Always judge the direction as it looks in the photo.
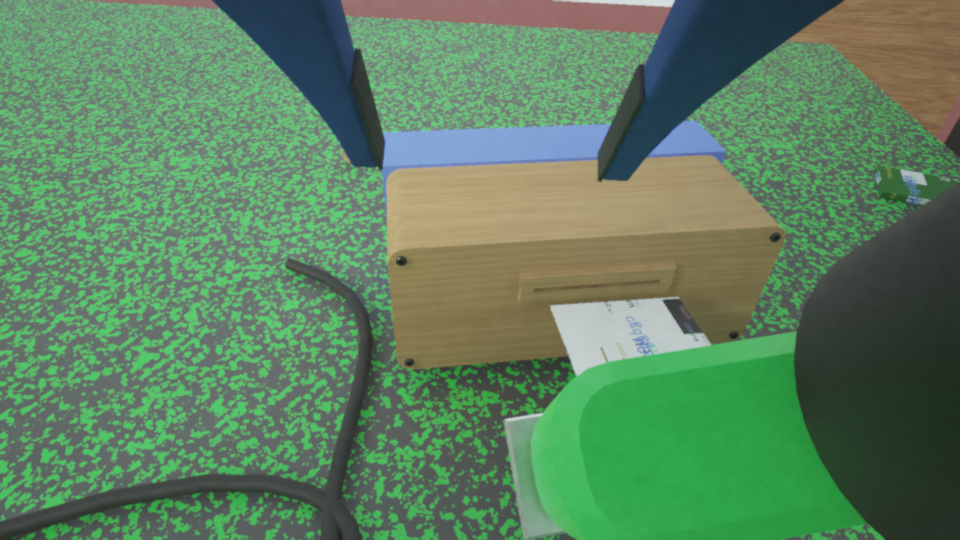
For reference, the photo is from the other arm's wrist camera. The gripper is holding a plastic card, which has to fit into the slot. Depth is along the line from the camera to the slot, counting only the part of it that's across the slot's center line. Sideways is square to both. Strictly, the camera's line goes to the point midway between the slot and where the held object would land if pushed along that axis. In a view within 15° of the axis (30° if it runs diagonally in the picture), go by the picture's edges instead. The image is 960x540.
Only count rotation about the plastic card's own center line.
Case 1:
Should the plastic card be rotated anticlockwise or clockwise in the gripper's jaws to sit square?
anticlockwise
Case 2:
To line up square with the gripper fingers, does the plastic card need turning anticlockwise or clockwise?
anticlockwise
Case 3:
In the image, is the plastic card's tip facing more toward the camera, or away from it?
away
